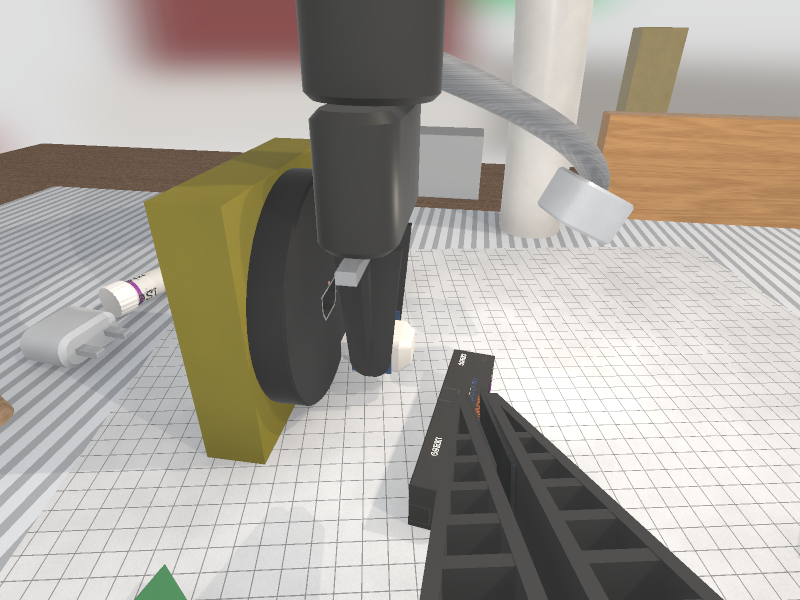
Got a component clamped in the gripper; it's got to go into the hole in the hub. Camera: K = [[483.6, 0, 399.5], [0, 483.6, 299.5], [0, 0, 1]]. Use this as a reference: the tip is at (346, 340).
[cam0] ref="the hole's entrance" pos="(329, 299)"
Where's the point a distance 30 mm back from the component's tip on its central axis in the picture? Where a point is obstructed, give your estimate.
(399, 345)
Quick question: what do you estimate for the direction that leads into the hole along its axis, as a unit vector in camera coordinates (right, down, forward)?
[-0.99, -0.08, 0.12]
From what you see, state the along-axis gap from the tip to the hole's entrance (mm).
8 mm
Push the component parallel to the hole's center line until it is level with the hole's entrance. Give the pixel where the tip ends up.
(331, 339)
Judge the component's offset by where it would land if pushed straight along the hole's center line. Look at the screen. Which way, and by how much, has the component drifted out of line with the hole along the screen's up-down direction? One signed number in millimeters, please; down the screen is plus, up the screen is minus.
+22 mm
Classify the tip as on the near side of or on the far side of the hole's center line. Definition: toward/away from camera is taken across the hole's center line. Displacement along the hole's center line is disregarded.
far side
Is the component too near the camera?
No
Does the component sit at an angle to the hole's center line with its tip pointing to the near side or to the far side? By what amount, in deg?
0 degrees
